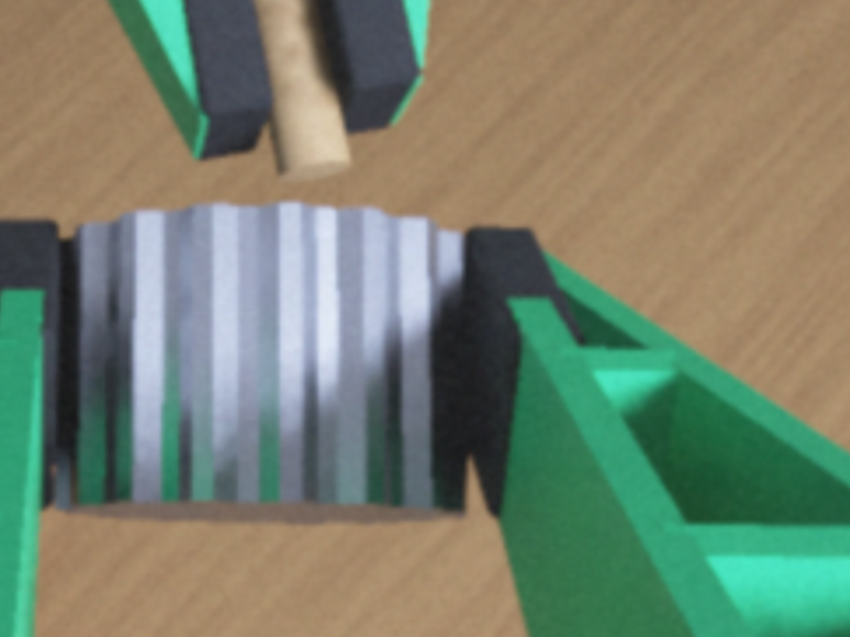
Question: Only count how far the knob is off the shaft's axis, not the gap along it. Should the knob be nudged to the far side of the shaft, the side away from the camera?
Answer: No

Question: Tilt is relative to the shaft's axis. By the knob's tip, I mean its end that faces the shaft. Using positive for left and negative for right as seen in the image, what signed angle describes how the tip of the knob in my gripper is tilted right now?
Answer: -11°

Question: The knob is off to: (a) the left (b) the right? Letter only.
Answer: a
